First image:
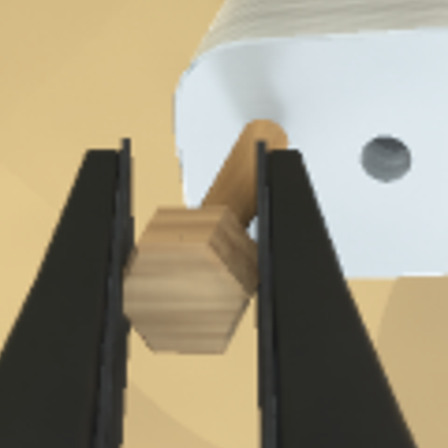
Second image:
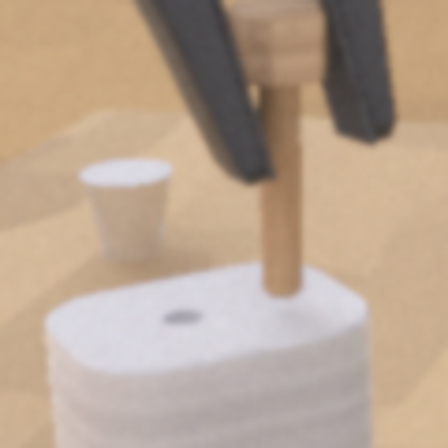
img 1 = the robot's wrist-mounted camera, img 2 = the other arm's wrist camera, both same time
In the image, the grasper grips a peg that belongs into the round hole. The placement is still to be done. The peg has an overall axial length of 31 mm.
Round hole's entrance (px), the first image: [385, 159]
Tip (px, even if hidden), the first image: [265, 139]
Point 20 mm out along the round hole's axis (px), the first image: [354, 266]
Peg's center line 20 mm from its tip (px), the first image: [213, 236]
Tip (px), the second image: [282, 293]
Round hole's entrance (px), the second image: [183, 317]
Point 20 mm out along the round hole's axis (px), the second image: [170, 136]
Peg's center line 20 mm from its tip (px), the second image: [279, 113]
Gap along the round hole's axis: 0.0017 m
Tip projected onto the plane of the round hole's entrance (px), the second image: [283, 308]
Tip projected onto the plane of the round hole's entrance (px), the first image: [269, 131]
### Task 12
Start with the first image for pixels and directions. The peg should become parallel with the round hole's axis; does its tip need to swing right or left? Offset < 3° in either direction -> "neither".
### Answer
neither
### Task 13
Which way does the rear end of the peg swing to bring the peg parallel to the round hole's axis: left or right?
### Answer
Right
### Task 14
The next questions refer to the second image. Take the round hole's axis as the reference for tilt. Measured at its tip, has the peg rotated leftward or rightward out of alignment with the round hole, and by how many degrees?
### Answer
Leftward, 2°
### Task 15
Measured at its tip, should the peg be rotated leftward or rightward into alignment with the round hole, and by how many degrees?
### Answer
Rightward, 2°
